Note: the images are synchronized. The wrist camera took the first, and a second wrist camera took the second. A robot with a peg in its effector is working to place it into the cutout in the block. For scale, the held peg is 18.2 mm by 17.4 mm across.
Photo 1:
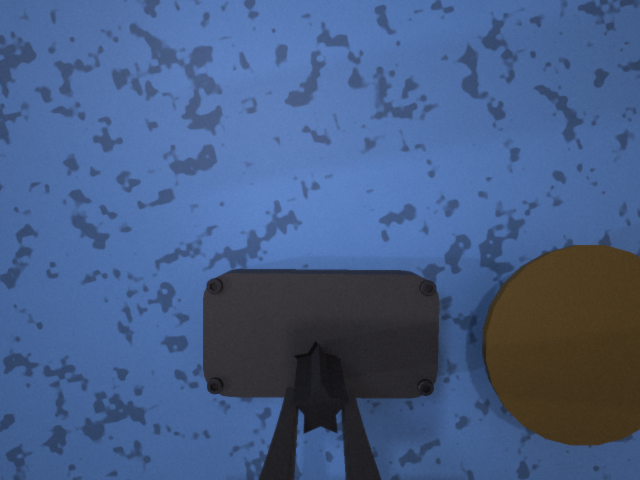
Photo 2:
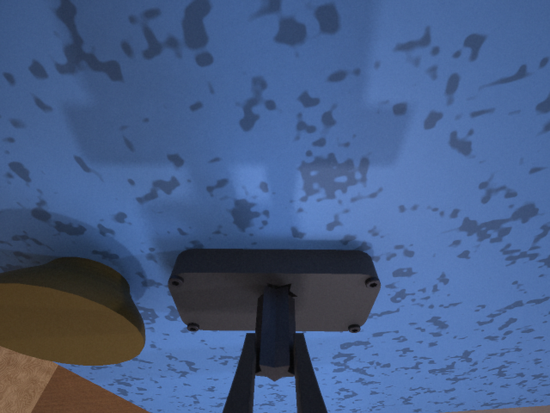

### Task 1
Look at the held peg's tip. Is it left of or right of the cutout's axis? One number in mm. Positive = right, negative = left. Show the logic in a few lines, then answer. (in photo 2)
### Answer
Leading end at [276, 295], cutout at [279, 292]
Gap along the axis ≈ 1.5 mm
Pushed straight in, it lands at [276, 292]
Its miss has a component of 2.8 px left
Scale that way ≈ 2.03 px/mm
Offset = 2.8 / 2.03 = 1.4 mm
=> -1.4
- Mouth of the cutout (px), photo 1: [315, 362]
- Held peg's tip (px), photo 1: [318, 364]
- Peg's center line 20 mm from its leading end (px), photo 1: [319, 388]
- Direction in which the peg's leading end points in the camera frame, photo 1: [-0.02, -0.04, 1.00]
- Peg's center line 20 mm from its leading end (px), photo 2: [275, 336]
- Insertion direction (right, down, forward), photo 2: [0.00, -0.64, 0.77]
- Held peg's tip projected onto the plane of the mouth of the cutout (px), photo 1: [318, 363]
